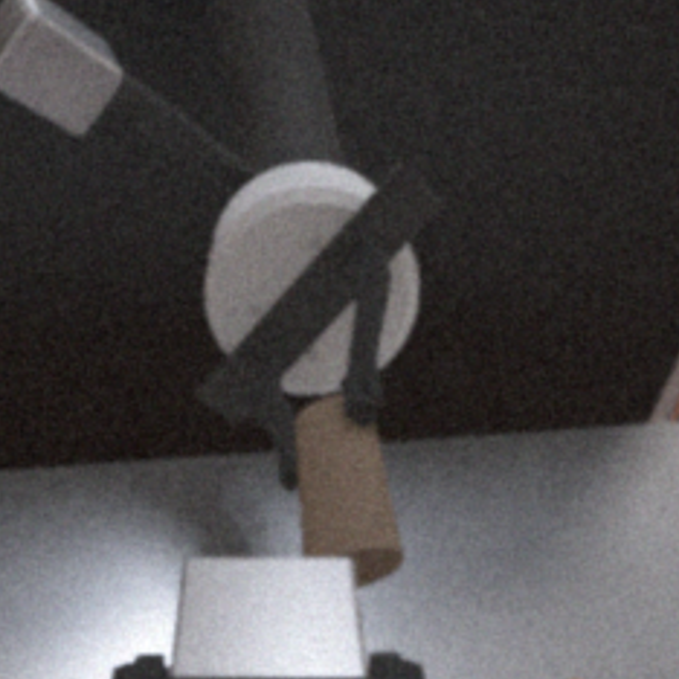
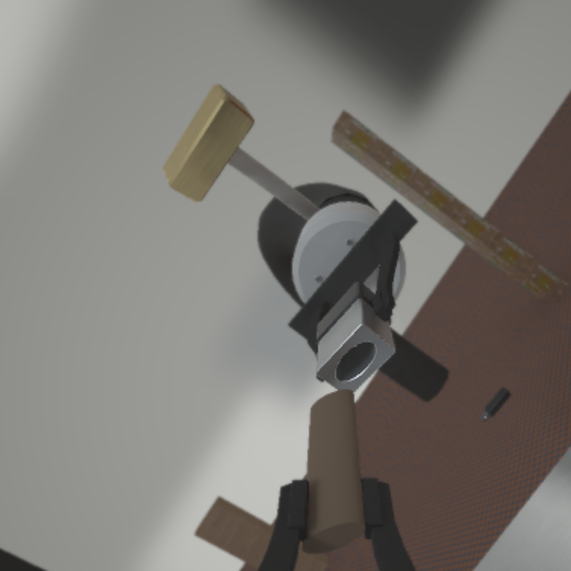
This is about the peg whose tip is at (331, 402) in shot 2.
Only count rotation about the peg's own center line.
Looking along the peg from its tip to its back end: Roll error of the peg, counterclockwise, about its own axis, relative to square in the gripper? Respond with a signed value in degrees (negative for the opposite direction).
-29

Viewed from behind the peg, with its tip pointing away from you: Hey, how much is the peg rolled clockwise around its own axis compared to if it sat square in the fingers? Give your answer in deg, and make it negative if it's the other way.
-29

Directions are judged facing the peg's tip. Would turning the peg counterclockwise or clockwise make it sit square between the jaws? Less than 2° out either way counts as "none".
counterclockwise
